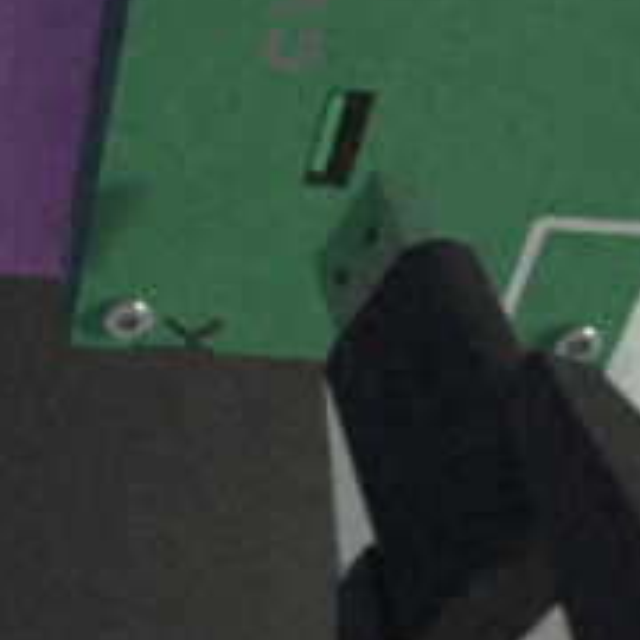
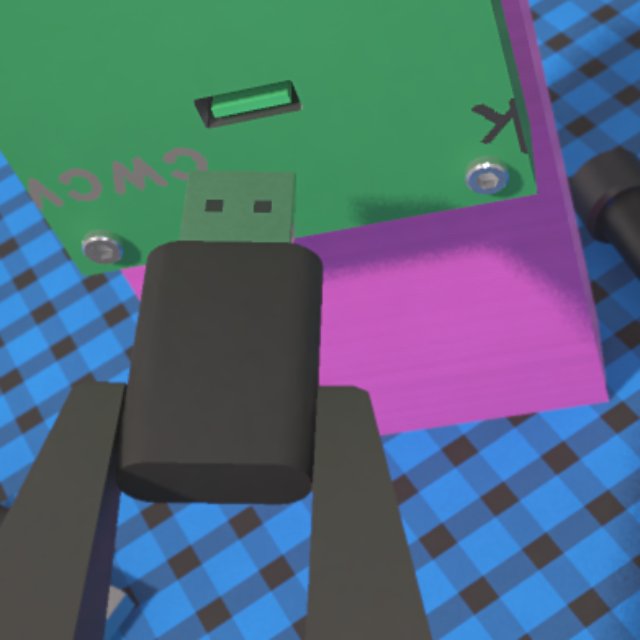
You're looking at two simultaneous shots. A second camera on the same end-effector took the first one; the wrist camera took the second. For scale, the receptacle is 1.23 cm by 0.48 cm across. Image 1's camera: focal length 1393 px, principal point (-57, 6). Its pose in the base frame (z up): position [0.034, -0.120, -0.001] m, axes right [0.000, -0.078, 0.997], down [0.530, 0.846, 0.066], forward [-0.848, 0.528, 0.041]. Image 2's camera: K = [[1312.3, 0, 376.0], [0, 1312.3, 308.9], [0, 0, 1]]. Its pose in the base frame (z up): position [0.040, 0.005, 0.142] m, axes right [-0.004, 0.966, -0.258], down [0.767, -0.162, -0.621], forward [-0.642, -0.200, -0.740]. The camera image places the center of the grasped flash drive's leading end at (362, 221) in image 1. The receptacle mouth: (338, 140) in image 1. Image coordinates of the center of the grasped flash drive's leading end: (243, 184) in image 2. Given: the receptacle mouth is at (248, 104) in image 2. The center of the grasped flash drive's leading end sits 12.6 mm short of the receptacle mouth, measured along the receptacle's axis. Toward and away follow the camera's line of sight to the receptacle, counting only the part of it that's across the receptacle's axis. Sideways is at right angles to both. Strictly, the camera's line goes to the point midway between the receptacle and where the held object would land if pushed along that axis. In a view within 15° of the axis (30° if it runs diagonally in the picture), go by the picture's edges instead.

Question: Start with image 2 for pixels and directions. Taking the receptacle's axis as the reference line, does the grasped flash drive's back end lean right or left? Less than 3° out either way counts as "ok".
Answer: ok
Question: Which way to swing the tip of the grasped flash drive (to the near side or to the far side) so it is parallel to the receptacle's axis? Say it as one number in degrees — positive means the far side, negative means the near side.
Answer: 0
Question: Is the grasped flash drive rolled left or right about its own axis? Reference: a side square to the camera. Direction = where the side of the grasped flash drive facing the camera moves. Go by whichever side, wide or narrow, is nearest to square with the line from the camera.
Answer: Left
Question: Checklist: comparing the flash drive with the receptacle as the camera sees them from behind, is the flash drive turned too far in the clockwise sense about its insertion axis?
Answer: Yes
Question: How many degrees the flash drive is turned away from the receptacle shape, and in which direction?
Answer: 16° clockwise
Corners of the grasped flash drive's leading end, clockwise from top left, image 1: (373, 168), (416, 181), (351, 272), (309, 260)
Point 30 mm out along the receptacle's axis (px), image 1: (425, 360)
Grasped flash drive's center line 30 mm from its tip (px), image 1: (463, 484)
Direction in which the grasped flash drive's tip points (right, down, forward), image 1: [0.00, -0.53, 0.85]
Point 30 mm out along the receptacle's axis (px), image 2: (228, 296)
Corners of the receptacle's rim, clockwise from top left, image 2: (192, 100), (291, 79), (303, 109), (206, 129)
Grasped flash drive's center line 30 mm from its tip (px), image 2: (222, 398)
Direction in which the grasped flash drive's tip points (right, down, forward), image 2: [0.00, -0.77, 0.64]
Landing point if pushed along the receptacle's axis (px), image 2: (250, 109)
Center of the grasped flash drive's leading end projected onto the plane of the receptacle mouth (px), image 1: (330, 139)
